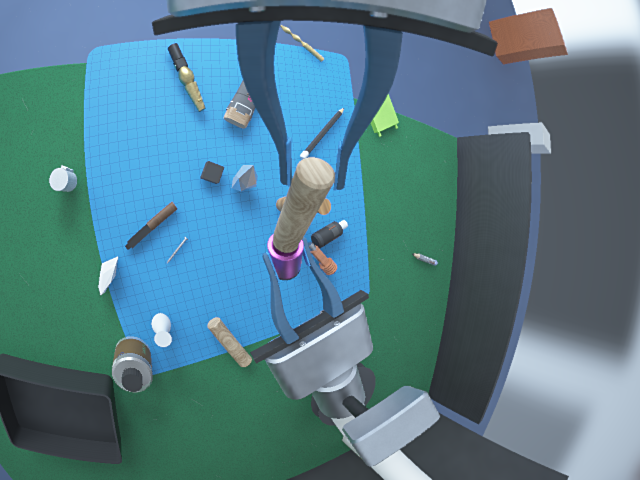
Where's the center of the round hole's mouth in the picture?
x=285, y=244
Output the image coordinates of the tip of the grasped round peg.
x=285, y=240
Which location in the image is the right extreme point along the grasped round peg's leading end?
x=297, y=241
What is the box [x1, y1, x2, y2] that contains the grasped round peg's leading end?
[274, 230, 296, 251]
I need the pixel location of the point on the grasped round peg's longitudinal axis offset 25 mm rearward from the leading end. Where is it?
x=293, y=222
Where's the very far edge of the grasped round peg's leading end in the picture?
x=286, y=230
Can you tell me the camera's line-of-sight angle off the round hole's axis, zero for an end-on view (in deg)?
32
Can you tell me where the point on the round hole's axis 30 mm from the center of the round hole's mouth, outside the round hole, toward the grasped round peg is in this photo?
x=286, y=219
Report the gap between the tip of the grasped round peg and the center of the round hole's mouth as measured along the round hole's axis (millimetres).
14.1
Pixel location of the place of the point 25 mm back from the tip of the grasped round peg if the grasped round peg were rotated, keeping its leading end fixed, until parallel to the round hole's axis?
x=286, y=217
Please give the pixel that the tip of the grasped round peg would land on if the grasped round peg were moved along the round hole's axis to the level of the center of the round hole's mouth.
x=285, y=251
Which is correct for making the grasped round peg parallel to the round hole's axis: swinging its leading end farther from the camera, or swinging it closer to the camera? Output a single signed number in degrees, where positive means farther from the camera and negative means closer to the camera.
-8
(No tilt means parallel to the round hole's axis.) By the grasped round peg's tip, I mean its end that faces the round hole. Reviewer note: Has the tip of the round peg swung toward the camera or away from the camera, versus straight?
The tip has swung 8° away from the camera.
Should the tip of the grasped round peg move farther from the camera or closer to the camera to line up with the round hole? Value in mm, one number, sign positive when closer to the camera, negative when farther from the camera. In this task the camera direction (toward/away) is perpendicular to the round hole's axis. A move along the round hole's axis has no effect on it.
-5.8
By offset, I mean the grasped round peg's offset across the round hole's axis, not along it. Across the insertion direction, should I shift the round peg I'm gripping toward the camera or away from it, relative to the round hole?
I should shift it away from the camera.
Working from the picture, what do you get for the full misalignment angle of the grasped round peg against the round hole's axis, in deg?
12
